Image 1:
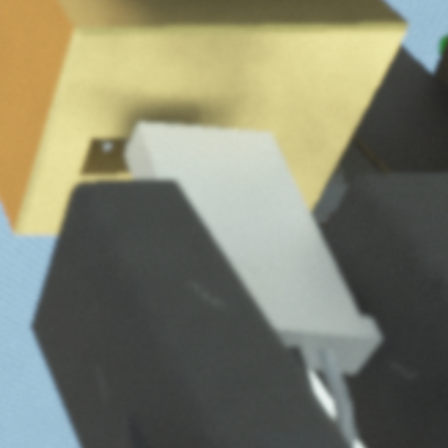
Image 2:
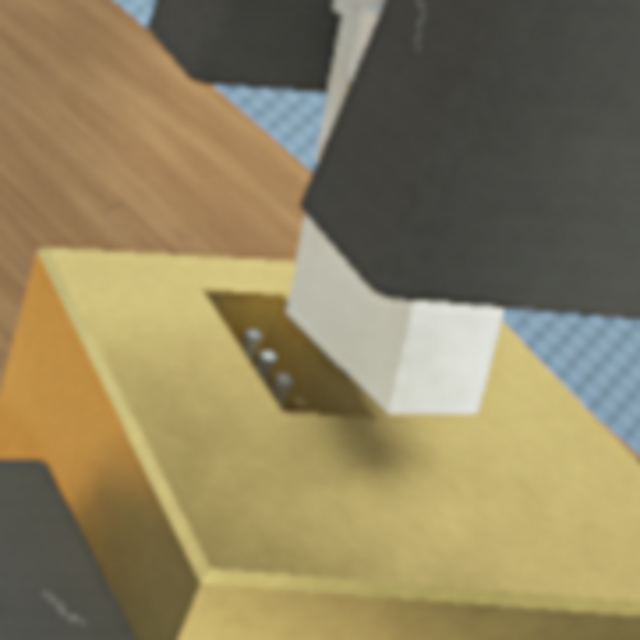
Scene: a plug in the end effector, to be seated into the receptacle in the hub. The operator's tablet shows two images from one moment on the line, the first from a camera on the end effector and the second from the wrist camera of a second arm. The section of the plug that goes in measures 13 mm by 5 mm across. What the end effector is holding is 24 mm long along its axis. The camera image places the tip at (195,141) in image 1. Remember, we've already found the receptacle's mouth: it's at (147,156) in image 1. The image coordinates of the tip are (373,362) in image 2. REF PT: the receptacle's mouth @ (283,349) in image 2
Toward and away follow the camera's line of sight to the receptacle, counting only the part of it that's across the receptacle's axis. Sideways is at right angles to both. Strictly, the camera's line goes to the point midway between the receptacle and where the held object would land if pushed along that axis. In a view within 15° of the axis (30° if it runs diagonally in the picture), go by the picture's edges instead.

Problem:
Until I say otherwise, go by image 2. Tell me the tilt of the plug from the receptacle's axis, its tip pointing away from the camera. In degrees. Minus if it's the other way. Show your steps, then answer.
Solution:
If it were straight, the plug would be seen about 59° from end-on
It's seen about 63° from end-on
Its rear end leans 63 - 59 = 4° farther from the camera, so its tip points closer to the camera
=> -4
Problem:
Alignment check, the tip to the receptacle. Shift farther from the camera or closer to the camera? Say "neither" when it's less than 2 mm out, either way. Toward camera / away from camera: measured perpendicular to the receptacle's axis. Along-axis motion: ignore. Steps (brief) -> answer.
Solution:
Image 2: tip at (373,362), receptacle at (283,349)
Image 1: tip at (195,141), receptacle at (147,156)
Let g be the gap along the axis, d the offset away from image 2's camera, and s the offset to the right in image 2
s ≈ 5.0 mm
In image 2 it looks 1.1 mm out along the axis: 0.85 g + 0.52 d - 0.01 s = 1.1
In image 1 it looks 0.5 mm out along the axis: 0.78 g - 0.59 d - 0.23 s = 0.5
Solving: g = 1.7 mm, d = -0.6 mm
=> neither
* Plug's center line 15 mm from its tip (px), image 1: (243,261)
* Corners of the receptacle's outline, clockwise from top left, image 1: (90,137), (219,135), (202,174), (78,175)
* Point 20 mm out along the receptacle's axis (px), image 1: (240,310)
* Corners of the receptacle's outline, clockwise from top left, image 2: (200,288), (283,293), (377,419), (282,413)
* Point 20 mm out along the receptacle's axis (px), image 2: (386,86)
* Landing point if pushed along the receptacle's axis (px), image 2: (364,383)
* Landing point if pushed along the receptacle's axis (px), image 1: (188,130)
